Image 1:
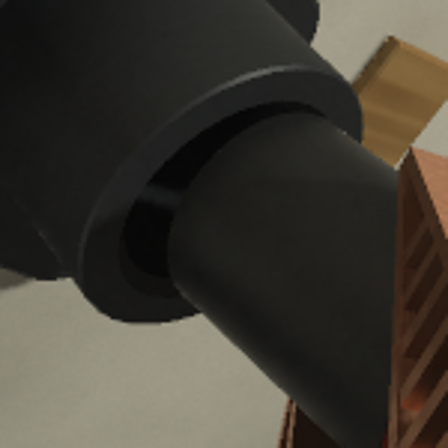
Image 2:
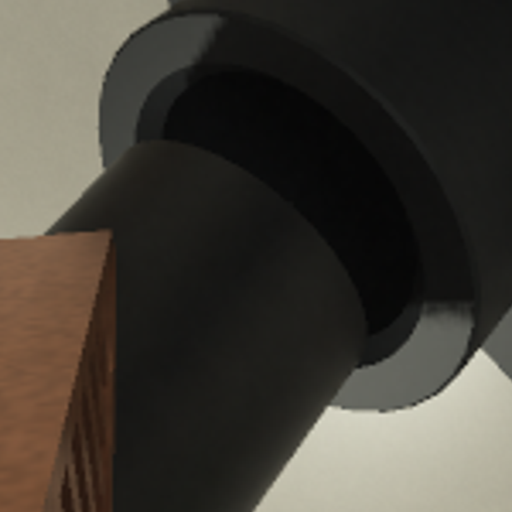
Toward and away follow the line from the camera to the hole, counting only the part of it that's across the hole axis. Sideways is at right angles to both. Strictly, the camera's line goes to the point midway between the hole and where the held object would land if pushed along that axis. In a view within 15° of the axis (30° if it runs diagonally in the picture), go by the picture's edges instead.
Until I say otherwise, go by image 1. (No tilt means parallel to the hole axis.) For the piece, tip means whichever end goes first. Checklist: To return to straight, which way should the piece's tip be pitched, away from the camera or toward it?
The tip should be pitched 7° toward the camera.
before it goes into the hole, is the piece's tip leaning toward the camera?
no
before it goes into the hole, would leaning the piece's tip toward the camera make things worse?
no
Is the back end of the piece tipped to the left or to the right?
right
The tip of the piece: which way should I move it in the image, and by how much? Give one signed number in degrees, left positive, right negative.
-7°
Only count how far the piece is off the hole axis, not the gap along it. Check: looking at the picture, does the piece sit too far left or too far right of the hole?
Too far right
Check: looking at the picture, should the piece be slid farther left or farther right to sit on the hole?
Farther left
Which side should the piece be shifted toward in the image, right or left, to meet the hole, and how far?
Left, 2 mm
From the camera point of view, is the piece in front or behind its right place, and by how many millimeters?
In front, 1 mm
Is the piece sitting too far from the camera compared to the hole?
No
